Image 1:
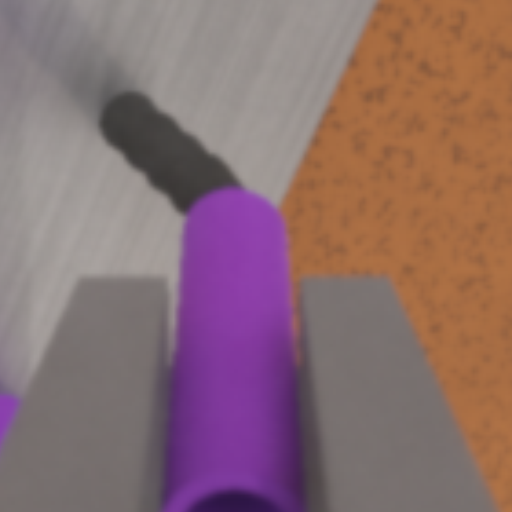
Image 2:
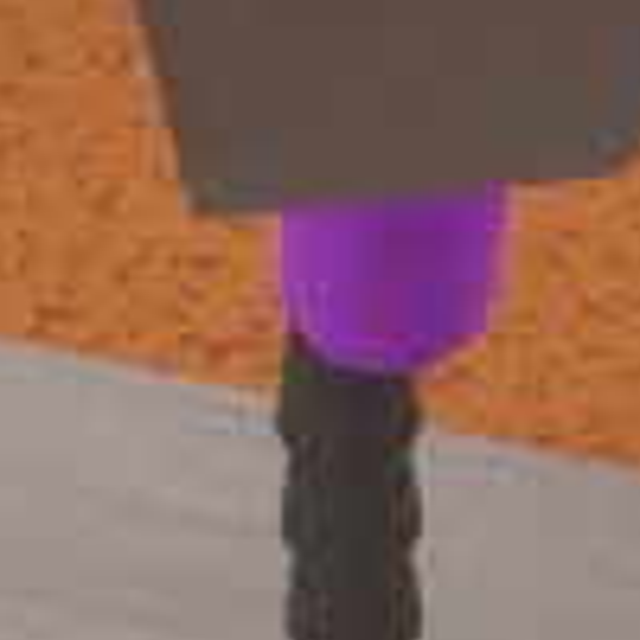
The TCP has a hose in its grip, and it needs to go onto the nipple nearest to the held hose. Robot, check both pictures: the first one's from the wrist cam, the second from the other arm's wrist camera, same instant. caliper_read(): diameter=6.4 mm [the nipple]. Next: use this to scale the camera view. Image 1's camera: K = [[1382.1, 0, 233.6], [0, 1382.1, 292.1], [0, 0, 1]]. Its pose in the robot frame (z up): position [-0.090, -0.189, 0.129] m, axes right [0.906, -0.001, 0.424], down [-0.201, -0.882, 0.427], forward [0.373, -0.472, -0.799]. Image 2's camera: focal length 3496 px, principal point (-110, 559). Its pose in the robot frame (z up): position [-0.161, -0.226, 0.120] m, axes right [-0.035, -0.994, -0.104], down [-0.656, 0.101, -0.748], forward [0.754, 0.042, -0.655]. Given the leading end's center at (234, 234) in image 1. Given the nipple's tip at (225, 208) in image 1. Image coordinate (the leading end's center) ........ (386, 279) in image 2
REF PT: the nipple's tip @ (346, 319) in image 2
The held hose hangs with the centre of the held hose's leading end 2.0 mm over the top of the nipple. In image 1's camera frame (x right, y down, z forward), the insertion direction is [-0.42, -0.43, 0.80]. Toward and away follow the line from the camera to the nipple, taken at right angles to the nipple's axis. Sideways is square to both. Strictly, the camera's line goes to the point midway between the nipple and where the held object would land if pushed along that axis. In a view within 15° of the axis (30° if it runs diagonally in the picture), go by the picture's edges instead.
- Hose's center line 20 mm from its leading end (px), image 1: (234, 348)
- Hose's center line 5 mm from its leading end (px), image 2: (391, 221)
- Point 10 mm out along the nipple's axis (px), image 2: (342, 124)
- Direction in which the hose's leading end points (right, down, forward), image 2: [0.09, 0.40, 0.91]
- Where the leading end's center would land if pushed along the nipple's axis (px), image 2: (387, 316)
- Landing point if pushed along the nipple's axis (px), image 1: (224, 226)

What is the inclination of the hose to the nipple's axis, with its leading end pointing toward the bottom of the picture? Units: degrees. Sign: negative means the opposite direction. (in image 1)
-18

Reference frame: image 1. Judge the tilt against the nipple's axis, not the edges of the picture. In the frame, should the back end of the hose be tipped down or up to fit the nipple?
up

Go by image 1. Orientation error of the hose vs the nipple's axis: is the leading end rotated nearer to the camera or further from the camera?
Further

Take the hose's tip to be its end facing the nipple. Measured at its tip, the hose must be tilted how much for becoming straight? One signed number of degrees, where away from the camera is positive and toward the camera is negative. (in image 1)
-18°

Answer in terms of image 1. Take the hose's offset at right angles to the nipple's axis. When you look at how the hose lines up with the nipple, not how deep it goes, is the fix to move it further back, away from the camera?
No

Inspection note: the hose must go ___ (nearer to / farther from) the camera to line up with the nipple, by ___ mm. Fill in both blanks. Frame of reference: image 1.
Nearer to, 1.2 mm
